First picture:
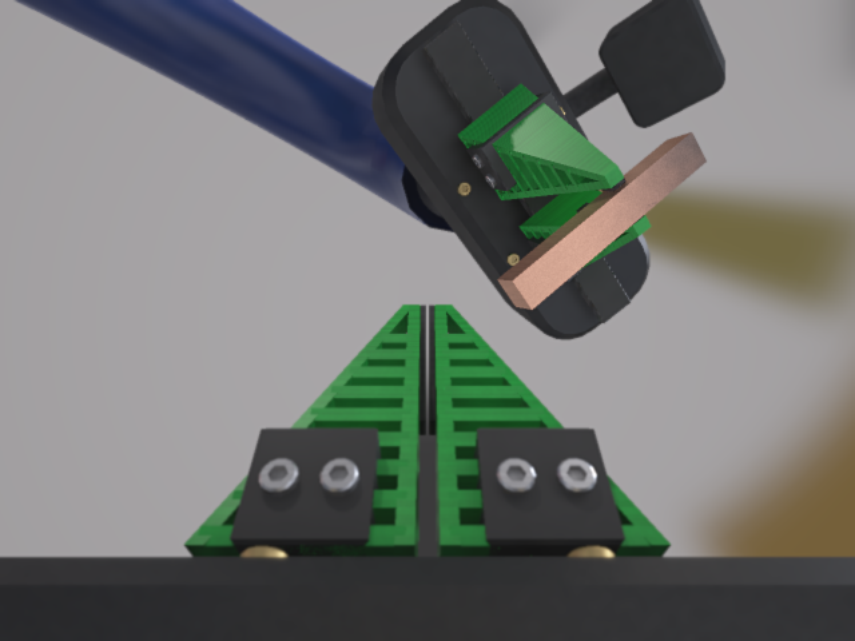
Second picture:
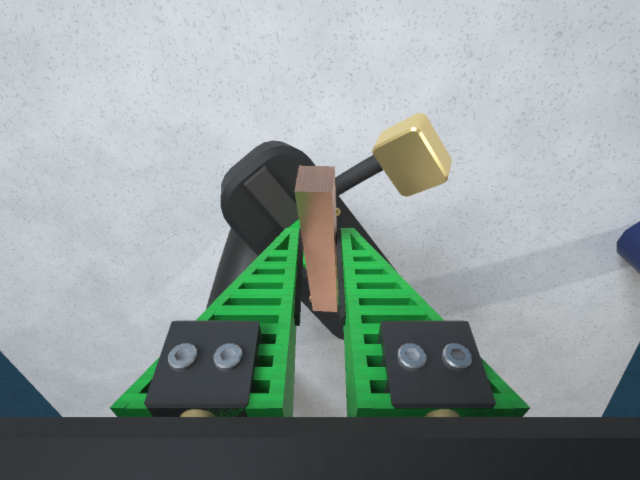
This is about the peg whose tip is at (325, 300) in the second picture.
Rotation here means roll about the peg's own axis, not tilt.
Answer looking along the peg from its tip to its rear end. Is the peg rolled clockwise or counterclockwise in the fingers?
Counterclockwise
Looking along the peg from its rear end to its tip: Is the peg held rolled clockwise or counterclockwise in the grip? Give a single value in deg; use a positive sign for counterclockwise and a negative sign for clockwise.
-5
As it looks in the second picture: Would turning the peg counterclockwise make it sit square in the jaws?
Yes
